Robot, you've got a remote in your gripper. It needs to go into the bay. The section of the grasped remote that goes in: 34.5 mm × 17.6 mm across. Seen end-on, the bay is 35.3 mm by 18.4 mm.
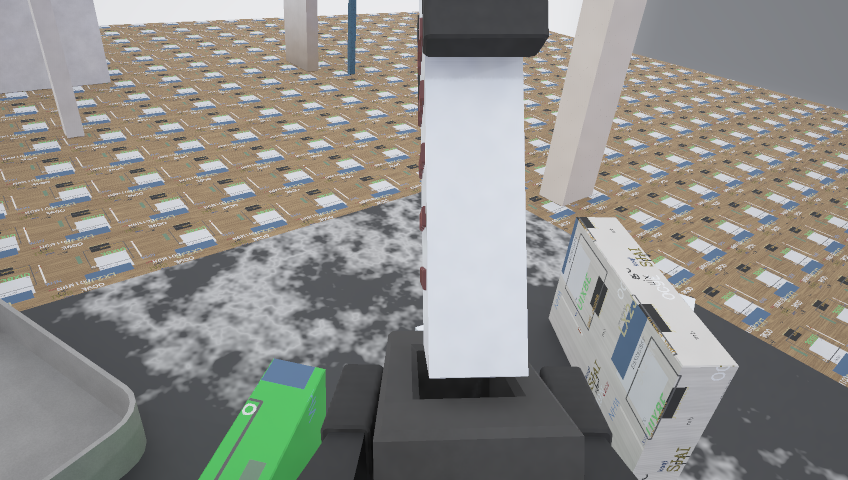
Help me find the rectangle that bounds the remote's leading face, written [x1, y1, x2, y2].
[423, 343, 528, 378]

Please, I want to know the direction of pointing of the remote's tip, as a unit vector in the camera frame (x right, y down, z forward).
[0.01, 1.00, -0.02]

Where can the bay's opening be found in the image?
[459, 366]

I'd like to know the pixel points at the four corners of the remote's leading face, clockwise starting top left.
[423, 344], [496, 343], [528, 376], [429, 378]

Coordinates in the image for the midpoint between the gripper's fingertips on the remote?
[469, 87]

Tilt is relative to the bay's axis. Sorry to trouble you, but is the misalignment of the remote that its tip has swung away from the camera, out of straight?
No

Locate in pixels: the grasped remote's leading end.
[468, 358]

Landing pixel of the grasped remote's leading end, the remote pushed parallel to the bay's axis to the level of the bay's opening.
[468, 374]

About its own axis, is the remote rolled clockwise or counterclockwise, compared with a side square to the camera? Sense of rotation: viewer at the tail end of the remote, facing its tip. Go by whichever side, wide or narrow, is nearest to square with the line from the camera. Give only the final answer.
Counterclockwise

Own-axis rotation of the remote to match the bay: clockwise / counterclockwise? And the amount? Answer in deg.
0 deg

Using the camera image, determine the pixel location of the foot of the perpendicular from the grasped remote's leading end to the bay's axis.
[459, 350]

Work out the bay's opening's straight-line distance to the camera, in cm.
12.1 cm

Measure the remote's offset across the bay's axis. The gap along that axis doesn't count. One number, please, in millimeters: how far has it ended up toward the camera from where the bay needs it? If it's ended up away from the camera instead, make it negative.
+5.5 mm

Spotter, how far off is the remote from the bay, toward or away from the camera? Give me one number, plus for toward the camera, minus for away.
+5.5 mm

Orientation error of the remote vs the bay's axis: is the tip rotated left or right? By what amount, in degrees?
0 deg
